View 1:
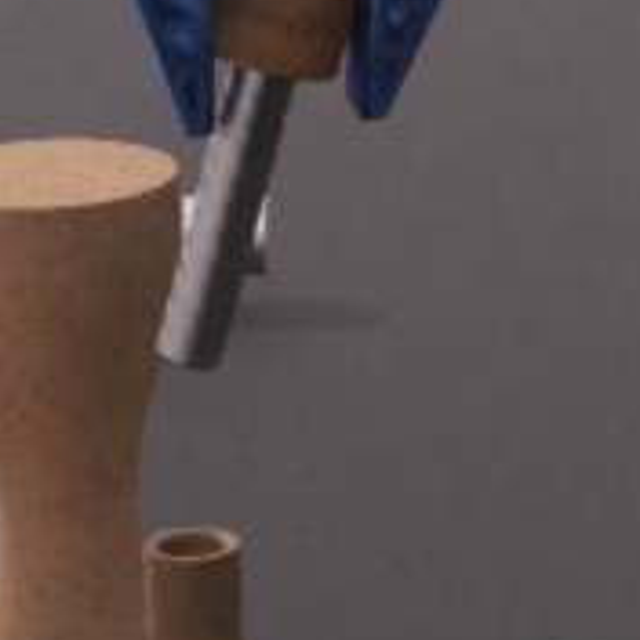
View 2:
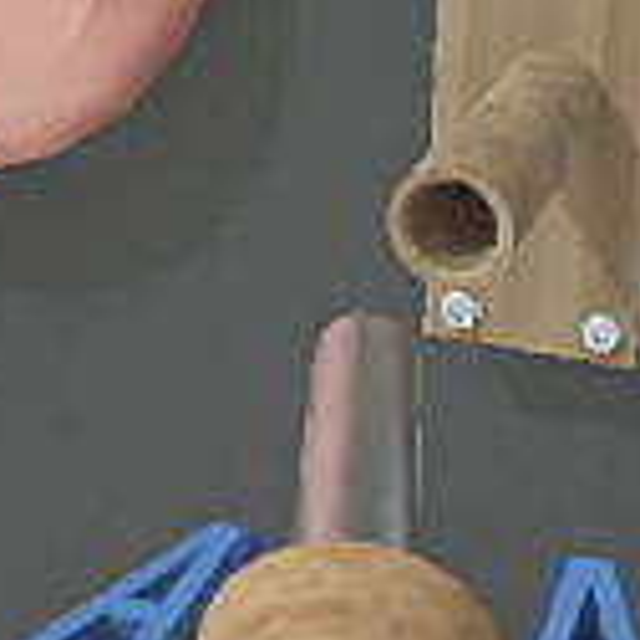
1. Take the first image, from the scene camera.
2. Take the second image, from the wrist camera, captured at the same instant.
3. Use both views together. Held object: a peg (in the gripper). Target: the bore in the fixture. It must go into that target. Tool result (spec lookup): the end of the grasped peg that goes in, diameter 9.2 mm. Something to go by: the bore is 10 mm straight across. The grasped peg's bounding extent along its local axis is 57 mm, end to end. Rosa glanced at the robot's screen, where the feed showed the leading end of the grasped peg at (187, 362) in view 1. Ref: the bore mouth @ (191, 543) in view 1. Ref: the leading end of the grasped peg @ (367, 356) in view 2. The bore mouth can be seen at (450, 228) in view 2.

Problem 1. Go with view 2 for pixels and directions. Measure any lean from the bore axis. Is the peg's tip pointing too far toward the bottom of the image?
No
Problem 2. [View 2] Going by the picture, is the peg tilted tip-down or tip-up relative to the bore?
tip-up
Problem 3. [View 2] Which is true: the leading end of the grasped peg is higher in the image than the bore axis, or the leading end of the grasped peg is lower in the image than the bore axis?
Lower
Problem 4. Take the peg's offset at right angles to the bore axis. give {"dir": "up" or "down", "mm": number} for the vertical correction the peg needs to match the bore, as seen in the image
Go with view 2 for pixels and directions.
{"dir": "up", "mm": 1.9}
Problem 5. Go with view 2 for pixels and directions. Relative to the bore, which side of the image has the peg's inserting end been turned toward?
Left
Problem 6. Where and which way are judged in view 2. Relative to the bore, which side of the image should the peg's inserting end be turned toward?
Right
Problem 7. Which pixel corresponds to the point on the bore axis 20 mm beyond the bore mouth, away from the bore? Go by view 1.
(185, 409)
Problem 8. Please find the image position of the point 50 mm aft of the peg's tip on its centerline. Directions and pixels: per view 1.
(277, 18)
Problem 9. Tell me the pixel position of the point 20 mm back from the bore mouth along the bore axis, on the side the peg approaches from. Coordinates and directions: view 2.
(390, 304)
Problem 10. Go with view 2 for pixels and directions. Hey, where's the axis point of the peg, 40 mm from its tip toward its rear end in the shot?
(354, 627)
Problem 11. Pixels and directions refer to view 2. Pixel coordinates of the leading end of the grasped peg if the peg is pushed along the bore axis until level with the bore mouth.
(452, 245)
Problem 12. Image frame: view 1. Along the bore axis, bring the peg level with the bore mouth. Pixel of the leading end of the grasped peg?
(195, 547)
